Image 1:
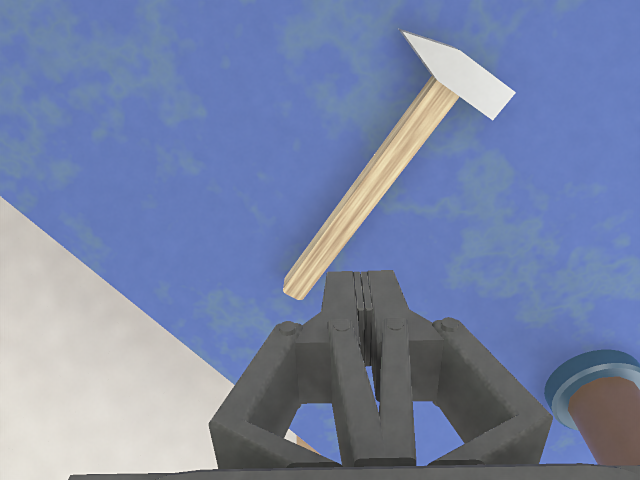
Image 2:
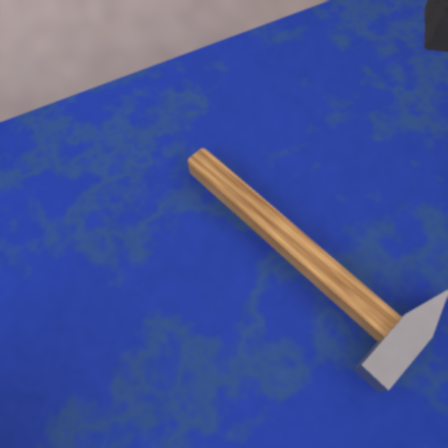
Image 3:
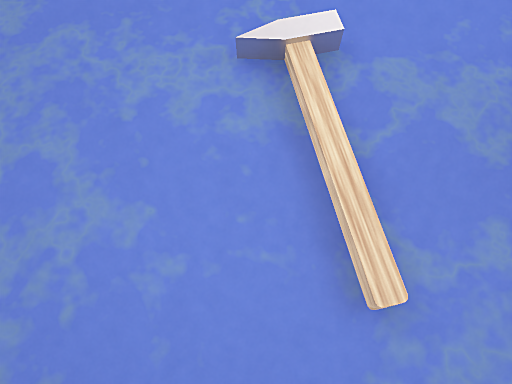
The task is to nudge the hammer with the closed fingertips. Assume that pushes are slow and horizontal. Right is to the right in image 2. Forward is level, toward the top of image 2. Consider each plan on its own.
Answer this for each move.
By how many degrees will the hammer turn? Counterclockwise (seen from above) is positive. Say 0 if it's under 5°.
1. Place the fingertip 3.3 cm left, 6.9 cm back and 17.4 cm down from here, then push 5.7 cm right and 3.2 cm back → 37
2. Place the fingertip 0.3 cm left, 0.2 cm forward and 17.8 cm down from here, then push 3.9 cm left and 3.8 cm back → 28
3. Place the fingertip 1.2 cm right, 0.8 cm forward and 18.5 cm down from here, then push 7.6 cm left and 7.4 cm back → 53
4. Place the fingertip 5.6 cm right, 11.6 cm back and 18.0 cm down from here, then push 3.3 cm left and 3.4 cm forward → 0
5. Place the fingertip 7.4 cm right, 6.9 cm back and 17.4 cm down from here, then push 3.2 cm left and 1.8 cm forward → 28
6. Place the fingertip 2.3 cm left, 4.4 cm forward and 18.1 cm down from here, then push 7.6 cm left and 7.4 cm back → 34
